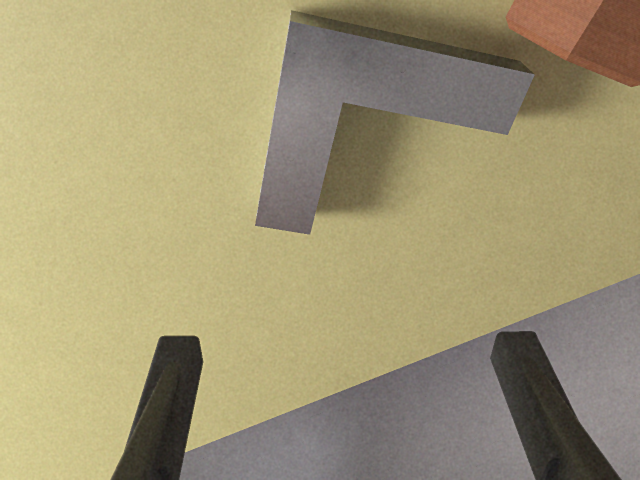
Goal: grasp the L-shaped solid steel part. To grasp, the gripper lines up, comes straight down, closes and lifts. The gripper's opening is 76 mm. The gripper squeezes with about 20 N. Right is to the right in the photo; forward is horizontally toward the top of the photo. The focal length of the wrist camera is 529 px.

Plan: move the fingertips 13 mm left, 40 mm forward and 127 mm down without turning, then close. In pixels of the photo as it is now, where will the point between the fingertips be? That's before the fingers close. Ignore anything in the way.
[298, 50]

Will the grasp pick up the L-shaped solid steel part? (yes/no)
no

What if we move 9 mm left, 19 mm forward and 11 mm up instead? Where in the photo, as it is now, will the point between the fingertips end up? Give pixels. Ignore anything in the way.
[315, 326]

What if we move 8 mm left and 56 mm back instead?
[319, 469]

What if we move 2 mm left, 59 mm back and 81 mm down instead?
[328, 304]
